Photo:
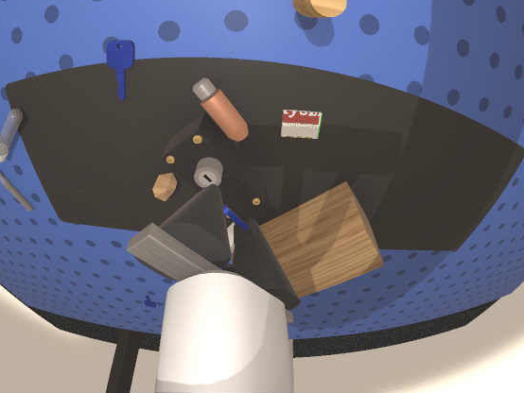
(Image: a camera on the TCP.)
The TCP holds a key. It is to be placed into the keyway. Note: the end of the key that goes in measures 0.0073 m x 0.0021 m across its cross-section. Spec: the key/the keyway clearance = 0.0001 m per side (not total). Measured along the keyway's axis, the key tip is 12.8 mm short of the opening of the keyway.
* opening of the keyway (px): (207, 178)
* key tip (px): (204, 188)
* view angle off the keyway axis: 39°
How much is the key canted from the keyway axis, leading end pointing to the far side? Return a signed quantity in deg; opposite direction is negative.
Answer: +26
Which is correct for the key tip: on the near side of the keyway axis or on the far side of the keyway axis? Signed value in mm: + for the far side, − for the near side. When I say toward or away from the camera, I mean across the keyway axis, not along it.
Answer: -1
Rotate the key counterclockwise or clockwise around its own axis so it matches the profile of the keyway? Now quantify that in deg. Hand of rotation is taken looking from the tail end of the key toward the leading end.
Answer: Unclear from this view: probably between 6° clockwise and 25° counterclockwise. A closer look or another angle would help.
